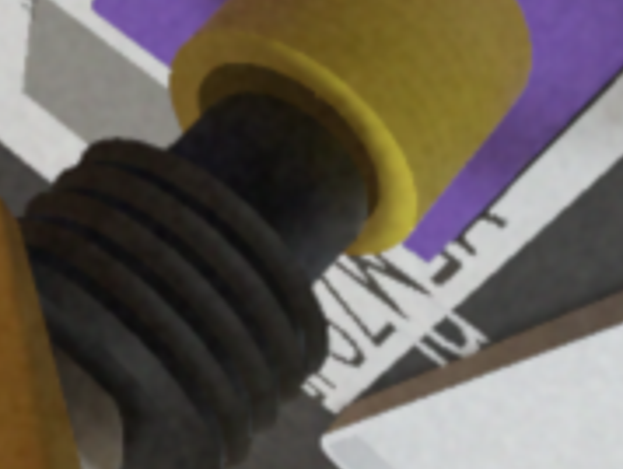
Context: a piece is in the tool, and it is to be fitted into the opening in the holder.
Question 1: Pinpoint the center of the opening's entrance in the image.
(284, 148)
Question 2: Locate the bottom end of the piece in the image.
(287, 165)
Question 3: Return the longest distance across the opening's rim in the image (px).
217
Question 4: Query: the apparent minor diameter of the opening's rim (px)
116
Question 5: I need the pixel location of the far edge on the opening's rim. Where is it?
(249, 187)
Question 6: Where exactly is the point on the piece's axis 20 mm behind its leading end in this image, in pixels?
(196, 261)
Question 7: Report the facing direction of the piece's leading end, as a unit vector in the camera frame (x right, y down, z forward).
[0.68, -0.62, 0.40]
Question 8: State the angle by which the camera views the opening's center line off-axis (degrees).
58.0
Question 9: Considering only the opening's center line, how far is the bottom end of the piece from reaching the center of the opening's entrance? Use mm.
3.3 mm
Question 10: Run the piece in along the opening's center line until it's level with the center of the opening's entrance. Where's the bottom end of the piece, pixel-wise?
(301, 150)
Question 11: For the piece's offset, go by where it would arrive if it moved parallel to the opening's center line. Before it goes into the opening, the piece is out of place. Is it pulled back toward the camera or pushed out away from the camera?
Pulled back
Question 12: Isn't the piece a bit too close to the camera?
Yes
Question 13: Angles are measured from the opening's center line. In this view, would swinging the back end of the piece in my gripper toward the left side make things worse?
Yes
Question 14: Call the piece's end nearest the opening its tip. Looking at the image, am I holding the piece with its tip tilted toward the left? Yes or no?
No
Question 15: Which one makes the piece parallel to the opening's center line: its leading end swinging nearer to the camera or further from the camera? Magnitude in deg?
1.2° nearer
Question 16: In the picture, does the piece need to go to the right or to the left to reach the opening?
It needs to go to the left.
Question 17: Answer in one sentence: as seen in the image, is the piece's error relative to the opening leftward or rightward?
Its error is rightward.
